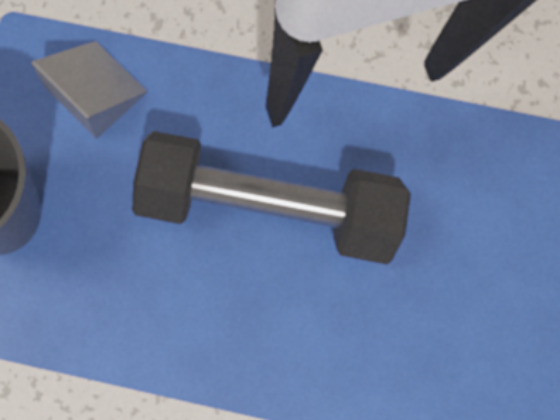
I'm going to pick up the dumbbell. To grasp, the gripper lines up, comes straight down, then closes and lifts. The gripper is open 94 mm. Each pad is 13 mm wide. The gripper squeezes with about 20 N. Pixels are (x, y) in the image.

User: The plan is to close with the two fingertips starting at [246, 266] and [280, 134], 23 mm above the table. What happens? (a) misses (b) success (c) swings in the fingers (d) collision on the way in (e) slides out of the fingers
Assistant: b
